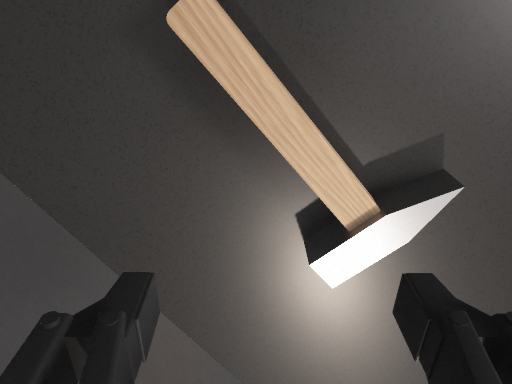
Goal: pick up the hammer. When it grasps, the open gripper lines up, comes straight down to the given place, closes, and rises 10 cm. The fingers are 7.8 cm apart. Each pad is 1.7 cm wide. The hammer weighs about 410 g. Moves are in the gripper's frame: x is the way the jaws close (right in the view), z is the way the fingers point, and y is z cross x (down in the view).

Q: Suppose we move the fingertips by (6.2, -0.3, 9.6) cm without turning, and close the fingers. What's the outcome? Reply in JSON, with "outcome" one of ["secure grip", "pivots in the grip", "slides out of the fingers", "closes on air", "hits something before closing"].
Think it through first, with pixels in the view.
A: Open fingertips: (307, 167) and (445, 168)
Their height above the table: 1.5 cm
Way in: a finger hits the hammer at (457, 189).
Answer: {"outcome": "hits something before closing"}

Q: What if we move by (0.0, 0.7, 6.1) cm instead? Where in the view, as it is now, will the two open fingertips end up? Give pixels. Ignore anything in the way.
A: (187, 215) and (348, 216)

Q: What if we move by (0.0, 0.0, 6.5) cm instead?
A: (187, 197) and (348, 198)

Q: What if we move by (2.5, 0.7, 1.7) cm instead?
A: (238, 275) and (443, 276)

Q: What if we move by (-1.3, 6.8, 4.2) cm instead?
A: (165, 336) and (317, 335)

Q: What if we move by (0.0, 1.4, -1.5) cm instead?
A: (151, 363) and (405, 362)

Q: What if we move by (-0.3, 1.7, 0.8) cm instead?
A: (159, 313) and (373, 313)

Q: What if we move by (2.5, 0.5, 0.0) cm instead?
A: (233, 304) and (466, 304)
